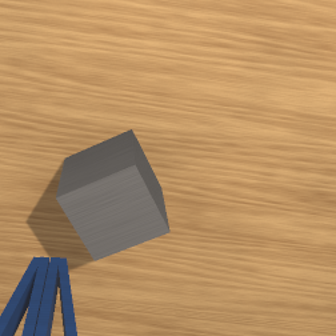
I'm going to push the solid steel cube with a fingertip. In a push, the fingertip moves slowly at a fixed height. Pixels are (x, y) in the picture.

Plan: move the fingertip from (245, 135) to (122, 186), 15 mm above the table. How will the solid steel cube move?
It slides along with almost no turn.
